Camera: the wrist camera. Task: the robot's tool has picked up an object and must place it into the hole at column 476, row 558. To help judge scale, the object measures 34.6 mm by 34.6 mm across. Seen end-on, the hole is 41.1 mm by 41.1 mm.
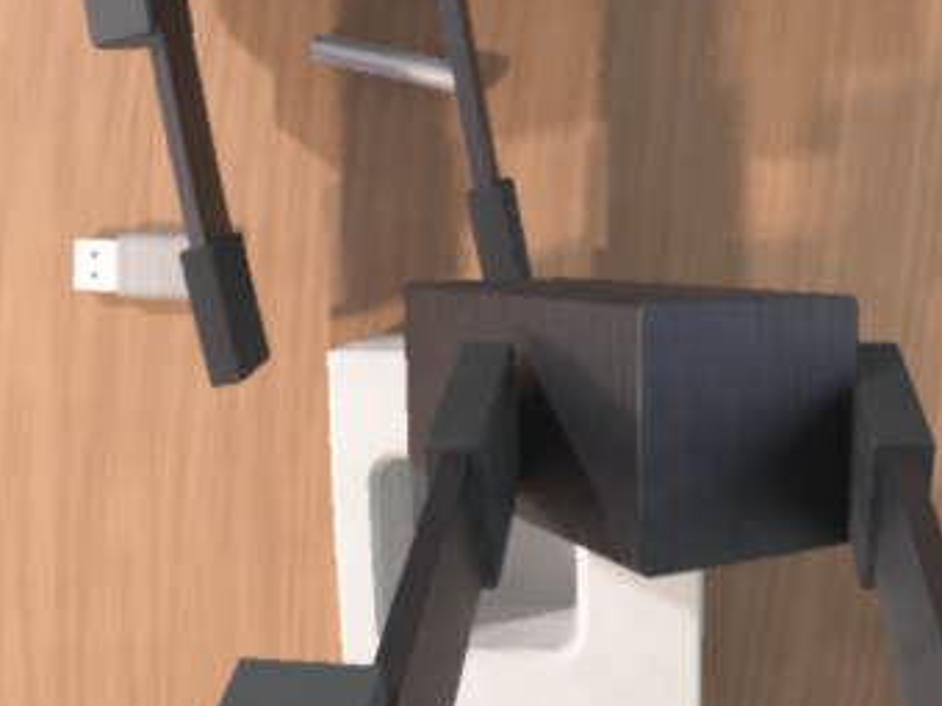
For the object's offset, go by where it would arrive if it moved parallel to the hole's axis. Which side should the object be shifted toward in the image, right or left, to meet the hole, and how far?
Left, 5.9 mm
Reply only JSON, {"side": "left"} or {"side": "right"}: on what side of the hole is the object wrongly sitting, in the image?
{"side": "right"}
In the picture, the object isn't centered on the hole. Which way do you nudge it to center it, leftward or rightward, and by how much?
Leftward, 5.9 mm
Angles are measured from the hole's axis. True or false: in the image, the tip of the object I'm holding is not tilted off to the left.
False
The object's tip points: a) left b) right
a
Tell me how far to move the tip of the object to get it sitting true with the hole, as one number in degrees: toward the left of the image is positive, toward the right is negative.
-32°
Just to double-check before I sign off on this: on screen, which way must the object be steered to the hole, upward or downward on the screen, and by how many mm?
Downward, 40.5 mm
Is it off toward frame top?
Yes
